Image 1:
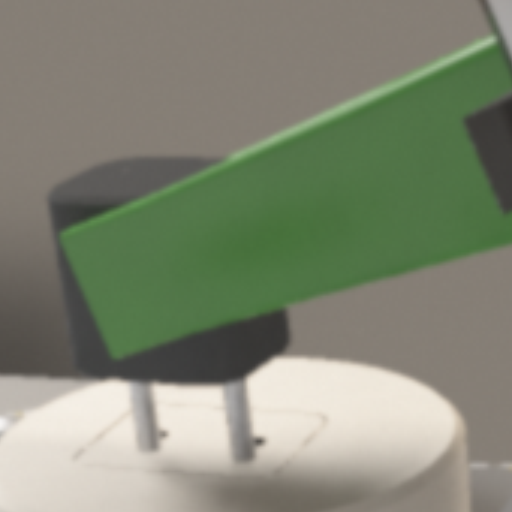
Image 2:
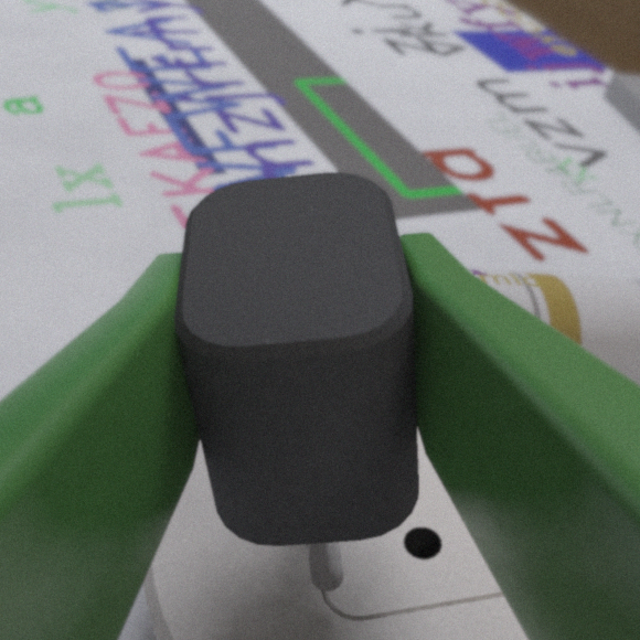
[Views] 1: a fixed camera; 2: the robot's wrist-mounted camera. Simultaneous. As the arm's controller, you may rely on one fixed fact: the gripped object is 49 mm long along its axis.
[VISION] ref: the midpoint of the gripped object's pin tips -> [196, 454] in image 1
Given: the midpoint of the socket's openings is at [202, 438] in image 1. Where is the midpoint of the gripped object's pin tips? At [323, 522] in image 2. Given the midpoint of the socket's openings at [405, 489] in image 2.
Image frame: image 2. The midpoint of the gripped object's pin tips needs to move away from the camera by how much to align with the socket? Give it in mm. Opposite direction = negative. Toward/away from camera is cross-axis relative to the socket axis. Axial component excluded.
+7.6
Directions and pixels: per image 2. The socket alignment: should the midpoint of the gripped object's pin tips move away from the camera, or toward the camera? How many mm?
Away, 7.6 mm
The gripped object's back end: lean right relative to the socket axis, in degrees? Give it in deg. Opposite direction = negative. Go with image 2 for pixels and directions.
-1
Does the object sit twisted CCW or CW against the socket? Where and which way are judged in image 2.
It sits twisted 7° CW.
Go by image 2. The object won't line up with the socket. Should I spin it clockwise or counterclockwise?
Spin it 7° counterclockwise.
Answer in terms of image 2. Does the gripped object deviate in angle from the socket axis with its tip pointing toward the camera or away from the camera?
Toward
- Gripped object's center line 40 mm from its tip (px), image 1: [164, 230]
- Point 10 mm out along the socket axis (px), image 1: [196, 385]
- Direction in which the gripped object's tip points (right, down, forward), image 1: [0.13, 0.95, 0.27]
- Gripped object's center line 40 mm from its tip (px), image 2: [296, 310]
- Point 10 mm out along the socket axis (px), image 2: [405, 446]
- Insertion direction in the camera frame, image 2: [0.11, 0.81, 0.58]
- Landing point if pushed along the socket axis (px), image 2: [324, 533]
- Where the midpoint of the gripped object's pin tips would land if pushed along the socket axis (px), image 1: [198, 469]
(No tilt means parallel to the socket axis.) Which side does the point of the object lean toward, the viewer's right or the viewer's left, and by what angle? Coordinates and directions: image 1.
The viewer's right, 2°
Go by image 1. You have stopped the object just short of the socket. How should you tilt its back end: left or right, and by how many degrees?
Right, 2°
